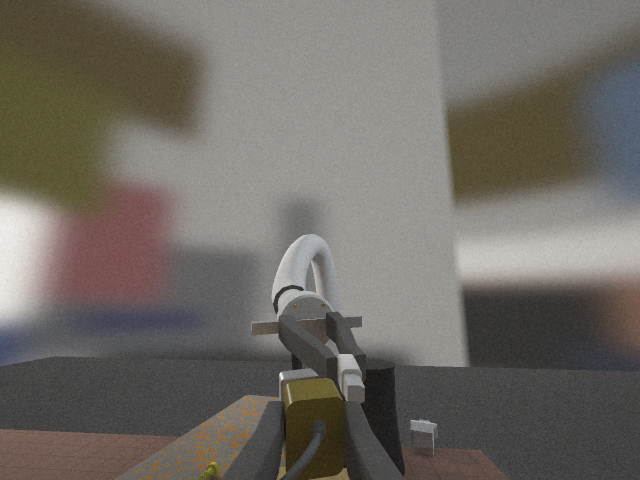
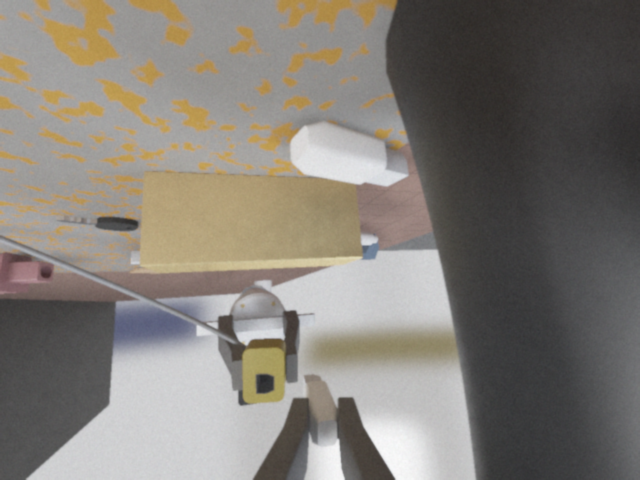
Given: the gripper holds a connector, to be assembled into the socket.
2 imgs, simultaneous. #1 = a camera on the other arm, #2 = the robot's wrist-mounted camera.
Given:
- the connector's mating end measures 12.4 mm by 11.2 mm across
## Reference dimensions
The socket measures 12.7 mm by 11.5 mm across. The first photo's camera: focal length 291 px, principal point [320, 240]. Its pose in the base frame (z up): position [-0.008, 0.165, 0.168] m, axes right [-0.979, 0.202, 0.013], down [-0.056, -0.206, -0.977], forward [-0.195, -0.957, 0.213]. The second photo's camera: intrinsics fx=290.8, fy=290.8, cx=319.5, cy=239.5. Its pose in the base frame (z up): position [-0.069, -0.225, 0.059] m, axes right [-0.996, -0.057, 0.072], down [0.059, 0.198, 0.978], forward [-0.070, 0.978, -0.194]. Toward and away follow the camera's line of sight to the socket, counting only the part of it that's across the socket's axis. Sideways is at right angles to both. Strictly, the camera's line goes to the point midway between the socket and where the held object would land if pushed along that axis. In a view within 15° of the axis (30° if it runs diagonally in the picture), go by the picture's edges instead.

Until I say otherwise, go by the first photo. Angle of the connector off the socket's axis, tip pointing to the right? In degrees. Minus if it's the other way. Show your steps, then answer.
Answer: Tip at [356, 394]
30 mm back along its center line: [347, 372]
If it were straight, that would be at [343, 373]
The difference has a component of 4.3 px to the right
At about 1.38 px/mm, that's 4.3 / 1.38 = 3.1 mm
Its back end leans asin(3.1 / 30) = 6° that way, so its tip points to the left
Final answer: -6
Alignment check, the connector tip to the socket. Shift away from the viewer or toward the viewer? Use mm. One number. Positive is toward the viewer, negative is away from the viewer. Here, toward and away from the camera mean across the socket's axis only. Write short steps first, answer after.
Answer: Tip at [356, 394], socket at [311, 404]
Gap along the axis ≈ 18.2 mm
Pushed straight in, it lands at [366, 411]
Its miss has a component of 34.5 px away from the viewer
Scale that way ≈ 1.71 px/mm
Offset = 34.5 / 1.71 = 20.2 mm
Final answer: 20.2
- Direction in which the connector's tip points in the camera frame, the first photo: [0.08, 0.01, -1.00]
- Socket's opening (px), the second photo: [265, 383]
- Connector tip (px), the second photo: [311, 383]
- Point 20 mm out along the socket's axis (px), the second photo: [261, 399]
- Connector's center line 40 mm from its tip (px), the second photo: [324, 423]
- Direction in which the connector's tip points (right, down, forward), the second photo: [-0.18, -0.02, 0.98]
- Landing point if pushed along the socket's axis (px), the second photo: [310, 370]
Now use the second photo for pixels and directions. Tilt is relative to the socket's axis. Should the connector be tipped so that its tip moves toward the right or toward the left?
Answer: Its tip should move toward the right.
